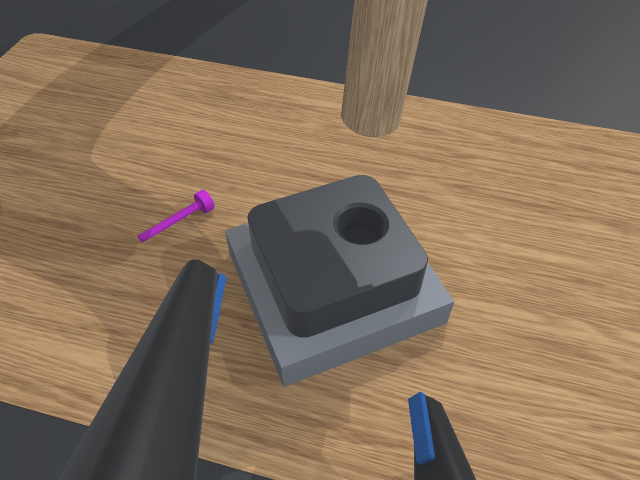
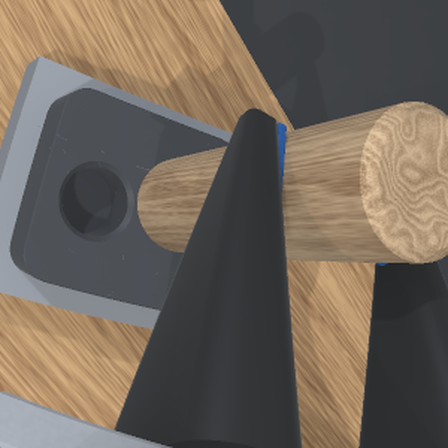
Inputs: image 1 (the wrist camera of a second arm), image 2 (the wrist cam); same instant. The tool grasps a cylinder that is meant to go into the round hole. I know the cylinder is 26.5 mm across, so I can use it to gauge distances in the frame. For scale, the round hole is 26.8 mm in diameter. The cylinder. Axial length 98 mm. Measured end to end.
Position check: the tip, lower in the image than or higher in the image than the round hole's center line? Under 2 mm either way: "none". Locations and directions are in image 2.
none

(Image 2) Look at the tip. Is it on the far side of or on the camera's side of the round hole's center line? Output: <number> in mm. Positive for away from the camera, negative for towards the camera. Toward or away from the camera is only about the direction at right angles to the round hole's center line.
-0.1

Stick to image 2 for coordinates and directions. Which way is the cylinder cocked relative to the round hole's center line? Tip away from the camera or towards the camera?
Away
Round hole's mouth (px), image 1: (361, 223)
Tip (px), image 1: (370, 120)
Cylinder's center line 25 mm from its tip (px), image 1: (378, 72)
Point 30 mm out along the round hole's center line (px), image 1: (364, 183)
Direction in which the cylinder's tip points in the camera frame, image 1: [-0.07, 0.62, 0.78]
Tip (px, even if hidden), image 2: (178, 205)
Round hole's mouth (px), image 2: (97, 201)
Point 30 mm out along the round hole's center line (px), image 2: (126, 203)
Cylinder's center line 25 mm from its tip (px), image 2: (218, 202)
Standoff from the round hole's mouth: 70.1 mm
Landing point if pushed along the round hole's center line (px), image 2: (96, 201)
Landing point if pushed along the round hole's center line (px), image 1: (361, 223)

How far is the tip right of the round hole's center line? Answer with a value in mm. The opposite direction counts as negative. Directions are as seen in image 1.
0.1
